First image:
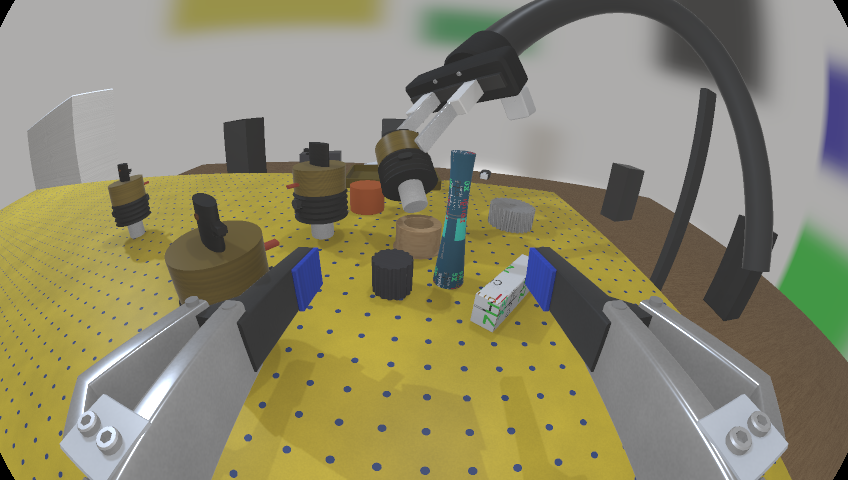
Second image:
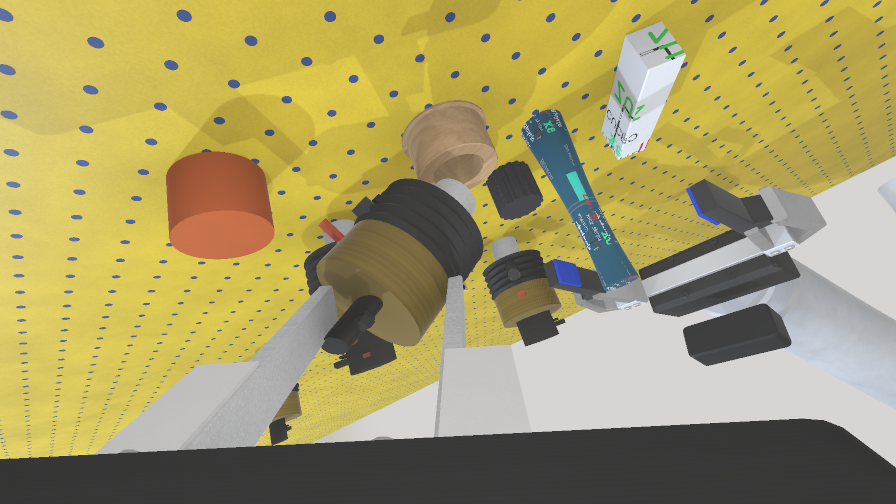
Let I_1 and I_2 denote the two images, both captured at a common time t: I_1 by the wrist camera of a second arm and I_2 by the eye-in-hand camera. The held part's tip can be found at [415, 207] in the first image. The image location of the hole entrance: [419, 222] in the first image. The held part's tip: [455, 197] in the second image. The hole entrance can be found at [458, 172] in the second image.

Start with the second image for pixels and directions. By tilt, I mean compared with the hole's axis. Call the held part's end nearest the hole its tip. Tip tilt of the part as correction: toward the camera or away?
As correction, the tip should be tilted 30° toward the camera.
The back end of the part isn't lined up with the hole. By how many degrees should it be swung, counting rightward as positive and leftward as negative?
+42°
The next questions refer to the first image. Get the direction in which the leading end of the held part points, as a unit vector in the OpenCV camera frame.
[0.24, 0.91, -0.35]
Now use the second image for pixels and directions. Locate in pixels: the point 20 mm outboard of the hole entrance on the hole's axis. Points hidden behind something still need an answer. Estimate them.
[473, 209]
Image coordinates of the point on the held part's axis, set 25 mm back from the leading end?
[425, 234]
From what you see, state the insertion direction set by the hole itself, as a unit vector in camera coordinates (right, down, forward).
[-0.29, -0.88, 0.38]
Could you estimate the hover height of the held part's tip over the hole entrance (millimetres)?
12
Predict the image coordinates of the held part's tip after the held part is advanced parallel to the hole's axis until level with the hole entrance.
[447, 175]
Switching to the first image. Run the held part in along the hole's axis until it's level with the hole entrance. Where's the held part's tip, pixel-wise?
[414, 220]
